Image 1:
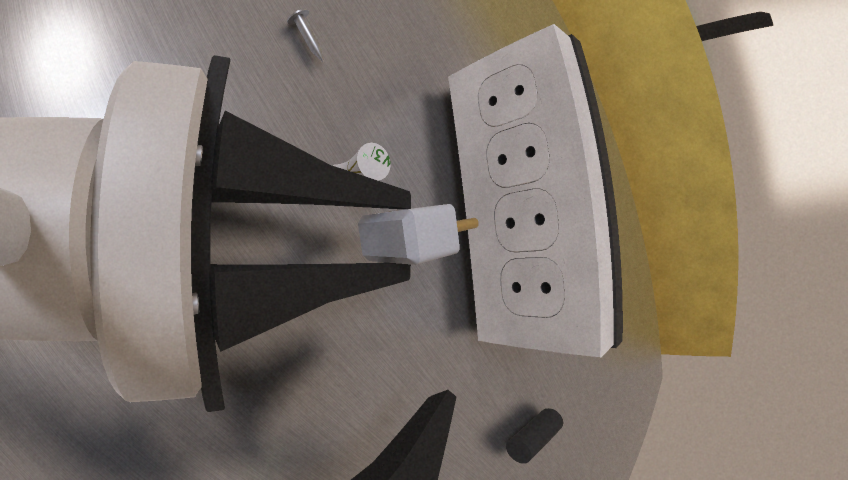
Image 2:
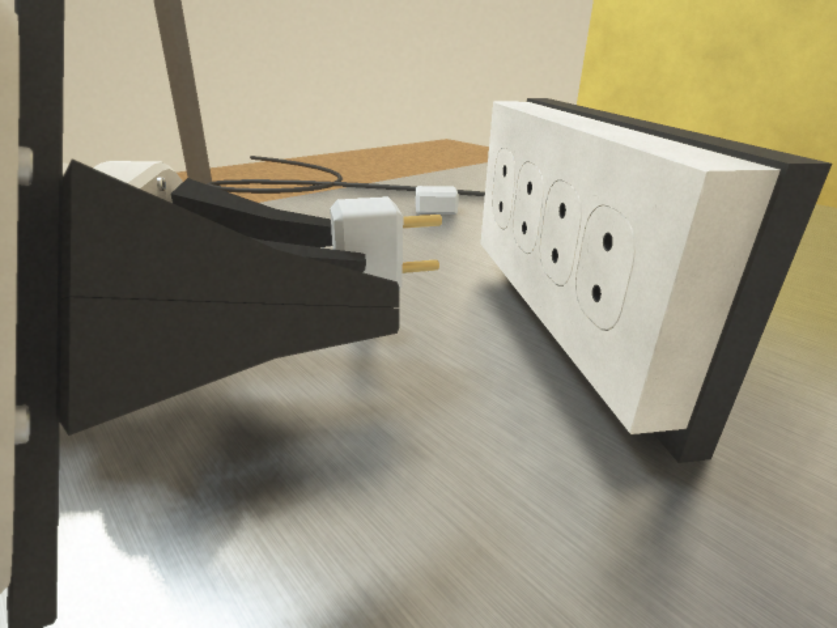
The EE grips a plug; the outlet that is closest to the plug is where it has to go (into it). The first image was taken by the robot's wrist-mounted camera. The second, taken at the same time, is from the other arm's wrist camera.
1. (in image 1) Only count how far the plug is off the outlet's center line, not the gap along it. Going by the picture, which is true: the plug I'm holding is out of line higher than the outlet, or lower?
higher
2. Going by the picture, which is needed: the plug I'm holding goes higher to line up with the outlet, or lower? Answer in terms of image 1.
lower
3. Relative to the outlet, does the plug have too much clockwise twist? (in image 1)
Yes.
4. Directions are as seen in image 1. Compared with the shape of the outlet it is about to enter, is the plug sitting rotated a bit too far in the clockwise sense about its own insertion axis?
Yes
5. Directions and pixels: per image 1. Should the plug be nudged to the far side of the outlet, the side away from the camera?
No
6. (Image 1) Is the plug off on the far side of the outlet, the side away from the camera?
Yes
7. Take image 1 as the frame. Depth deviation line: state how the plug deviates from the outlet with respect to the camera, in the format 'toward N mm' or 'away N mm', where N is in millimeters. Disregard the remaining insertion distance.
away 2.6 mm
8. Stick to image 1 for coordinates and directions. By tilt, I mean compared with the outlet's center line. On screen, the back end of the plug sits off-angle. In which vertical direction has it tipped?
Down
